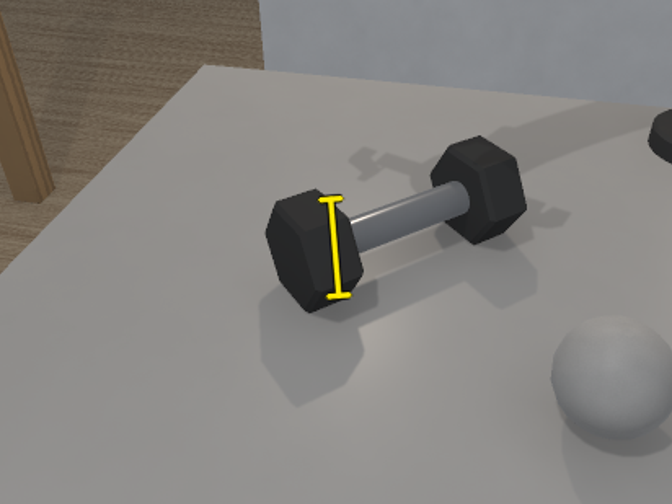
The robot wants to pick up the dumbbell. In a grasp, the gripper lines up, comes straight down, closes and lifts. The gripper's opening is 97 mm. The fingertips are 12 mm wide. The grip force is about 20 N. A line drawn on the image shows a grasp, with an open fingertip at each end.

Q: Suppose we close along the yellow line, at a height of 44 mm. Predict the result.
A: It slips out of the fingers as they lift.
